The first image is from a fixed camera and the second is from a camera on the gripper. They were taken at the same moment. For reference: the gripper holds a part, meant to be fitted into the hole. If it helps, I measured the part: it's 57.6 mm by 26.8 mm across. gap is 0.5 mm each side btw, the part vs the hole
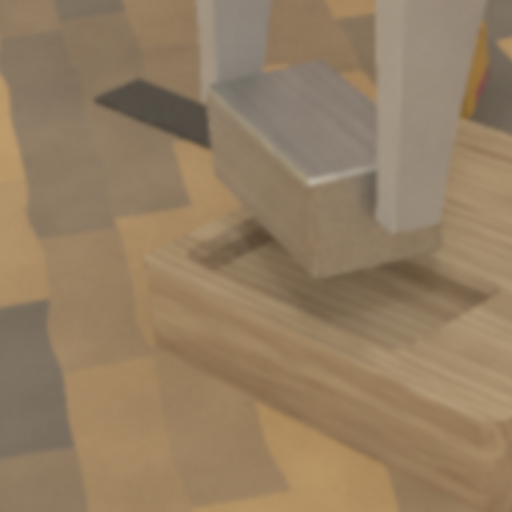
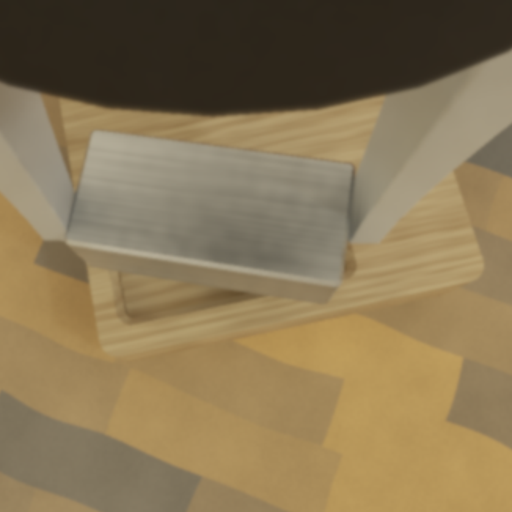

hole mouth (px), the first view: [339, 270]
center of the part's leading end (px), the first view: [324, 213]
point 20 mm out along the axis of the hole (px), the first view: [332, 182]
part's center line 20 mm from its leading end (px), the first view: [316, 120]
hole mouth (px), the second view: [226, 242]
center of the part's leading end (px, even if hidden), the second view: [214, 232]
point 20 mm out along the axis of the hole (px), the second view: [228, 220]
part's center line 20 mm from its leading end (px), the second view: [209, 203]
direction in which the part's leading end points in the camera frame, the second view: [0.08, 0.28, 0.96]
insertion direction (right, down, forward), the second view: [0.03, 0.25, 0.97]
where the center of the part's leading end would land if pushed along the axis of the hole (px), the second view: [214, 244]
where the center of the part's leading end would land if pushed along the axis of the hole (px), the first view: [328, 265]
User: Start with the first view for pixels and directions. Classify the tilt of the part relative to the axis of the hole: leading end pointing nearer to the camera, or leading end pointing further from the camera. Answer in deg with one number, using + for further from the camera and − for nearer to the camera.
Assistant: -3
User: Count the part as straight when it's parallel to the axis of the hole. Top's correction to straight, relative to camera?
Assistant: 3° toward the camera.
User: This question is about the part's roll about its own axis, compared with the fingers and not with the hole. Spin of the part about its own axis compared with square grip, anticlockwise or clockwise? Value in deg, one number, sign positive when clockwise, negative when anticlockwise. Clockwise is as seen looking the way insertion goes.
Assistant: 9
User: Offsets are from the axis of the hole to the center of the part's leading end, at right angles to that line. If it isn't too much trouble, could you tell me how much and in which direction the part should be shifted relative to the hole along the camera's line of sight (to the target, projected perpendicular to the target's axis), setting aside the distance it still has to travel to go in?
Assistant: 2.4 mm toward the camera
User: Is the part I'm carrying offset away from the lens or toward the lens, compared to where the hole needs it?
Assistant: It's offset away from the lens.
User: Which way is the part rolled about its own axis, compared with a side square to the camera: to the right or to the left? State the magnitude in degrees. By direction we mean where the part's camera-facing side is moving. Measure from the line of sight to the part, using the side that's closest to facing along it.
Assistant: right, 20°
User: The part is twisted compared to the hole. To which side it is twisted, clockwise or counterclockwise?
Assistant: Clockwise
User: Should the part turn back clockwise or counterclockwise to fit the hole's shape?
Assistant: counterclockwise
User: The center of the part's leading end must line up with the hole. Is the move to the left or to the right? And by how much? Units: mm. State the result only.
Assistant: right, 2.1 mm
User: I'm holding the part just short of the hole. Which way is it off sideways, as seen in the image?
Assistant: Left.
